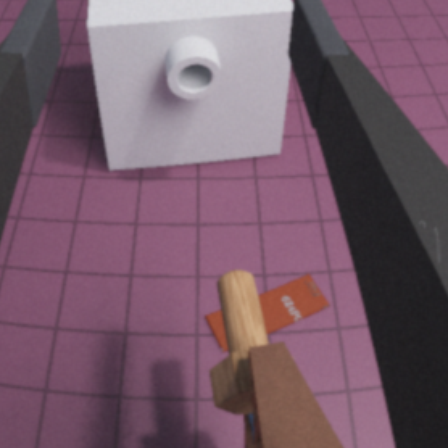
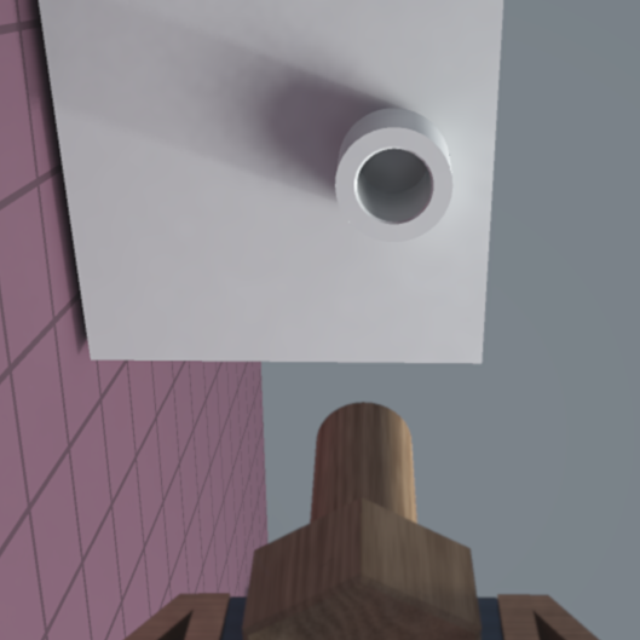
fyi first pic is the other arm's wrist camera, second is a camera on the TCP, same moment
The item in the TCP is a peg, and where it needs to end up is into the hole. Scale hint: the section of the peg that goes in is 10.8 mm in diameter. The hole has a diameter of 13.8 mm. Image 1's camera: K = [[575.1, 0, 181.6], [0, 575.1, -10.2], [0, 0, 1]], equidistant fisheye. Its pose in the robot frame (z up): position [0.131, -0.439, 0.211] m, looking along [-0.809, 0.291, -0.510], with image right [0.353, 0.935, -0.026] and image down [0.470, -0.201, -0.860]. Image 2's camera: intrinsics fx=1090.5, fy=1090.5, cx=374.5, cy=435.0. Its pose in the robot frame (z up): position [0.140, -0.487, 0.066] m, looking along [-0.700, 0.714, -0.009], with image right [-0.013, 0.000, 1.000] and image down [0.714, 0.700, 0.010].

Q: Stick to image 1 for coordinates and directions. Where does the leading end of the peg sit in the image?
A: [234, 276]

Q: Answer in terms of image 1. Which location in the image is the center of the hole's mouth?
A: [195, 78]

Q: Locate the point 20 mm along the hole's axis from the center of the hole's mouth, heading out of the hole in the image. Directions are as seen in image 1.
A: [201, 112]

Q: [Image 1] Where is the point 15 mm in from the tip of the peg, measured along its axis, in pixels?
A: [243, 320]

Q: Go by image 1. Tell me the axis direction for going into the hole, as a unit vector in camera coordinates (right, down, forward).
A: [-0.10, -0.51, 0.86]

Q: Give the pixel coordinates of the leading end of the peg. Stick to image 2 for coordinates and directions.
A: [363, 436]

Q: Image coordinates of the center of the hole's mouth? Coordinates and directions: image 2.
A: [394, 186]

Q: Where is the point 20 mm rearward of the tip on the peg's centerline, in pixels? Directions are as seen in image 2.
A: [363, 541]

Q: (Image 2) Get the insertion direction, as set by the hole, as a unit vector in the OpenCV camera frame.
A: [0.01, -0.51, 0.86]

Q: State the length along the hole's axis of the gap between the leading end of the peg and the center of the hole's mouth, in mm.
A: 87.9

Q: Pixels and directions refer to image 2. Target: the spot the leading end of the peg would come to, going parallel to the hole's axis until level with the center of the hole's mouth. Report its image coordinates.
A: [374, 190]

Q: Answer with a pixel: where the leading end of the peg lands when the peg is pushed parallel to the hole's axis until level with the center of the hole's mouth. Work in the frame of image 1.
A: [197, 85]

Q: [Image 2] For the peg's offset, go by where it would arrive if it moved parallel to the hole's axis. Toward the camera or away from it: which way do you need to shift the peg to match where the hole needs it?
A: Toward

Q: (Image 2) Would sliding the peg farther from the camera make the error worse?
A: Yes

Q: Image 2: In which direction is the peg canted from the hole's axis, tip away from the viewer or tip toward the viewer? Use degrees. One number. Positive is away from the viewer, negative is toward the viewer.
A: 0

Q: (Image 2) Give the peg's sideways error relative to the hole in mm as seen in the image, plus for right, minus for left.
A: -3.6 mm

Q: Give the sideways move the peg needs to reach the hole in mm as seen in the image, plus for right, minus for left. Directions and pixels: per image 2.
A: +3.6 mm

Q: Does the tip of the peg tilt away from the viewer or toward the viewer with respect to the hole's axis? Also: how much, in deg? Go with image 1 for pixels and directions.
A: 1 deg away
